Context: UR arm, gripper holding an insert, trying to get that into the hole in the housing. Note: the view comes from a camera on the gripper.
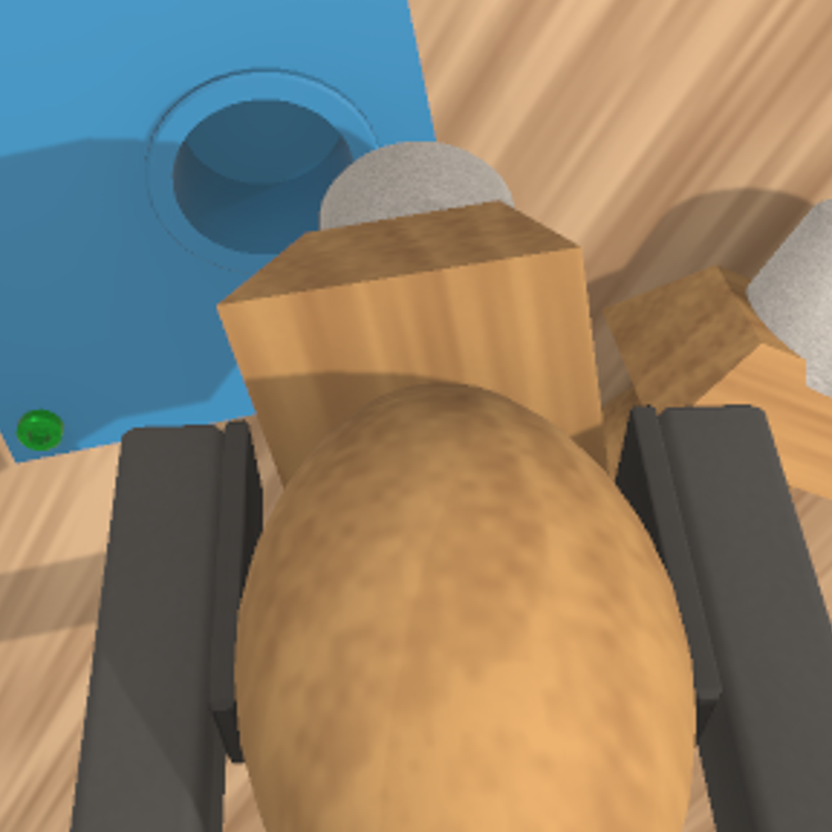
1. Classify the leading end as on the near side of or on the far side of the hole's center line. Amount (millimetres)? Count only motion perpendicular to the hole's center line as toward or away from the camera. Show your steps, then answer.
Leading end at (416, 217), hole at (264, 180)
Gap along the axis ≈ 11.8 mm
Pushed straight in, it lands at (402, 158)
Its miss has a component of 3.5 px to the near side
Scale that way ≈ 7.5 px/mm
Offset = 3.5 / 7.5 = 0.5 mm
Final answer: Near side, 0.5 mm
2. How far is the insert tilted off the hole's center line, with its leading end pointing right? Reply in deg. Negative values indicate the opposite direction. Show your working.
Leading end at (416, 217)
50 mm back along its center line: (457, 659)
If it were straight, that would be at (509, 626)
The difference has a component of 53.6 px left
At about 14.54 px/mm, that's 53.6 / 14.54 = 3.7 mm
Its back end leans asin(3.7 / 50) = 4° that way, so its leading end points right
Final answer: 4
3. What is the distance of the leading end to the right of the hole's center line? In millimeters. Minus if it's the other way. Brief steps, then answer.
Leading end at (416, 217), hole at (264, 180)
Gap along the axis ≈ 11.8 mm
Pushed straight in, it lands at (402, 158)
Its miss has a component of 140.1 px right
Scale that way ≈ 8.83 px/mm
Offset = 140.1 / 8.83 = 15.9 mm
Final answer: 15.9
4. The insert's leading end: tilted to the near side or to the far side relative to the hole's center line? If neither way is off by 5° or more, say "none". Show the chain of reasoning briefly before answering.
If it were straight, the insert would be seen about 35° from end-on
It's seen about 38° from end-on
Its back end leans 38 - 35 = 3° to the far side, so its leading end points to the near side
Final answer: none
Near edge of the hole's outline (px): (251, 100)
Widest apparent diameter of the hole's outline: 183 px
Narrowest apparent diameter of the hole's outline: 154 px
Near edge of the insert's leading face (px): (409, 141)
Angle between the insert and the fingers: 10°
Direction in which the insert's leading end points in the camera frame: [0.02, -0.59, 0.81]
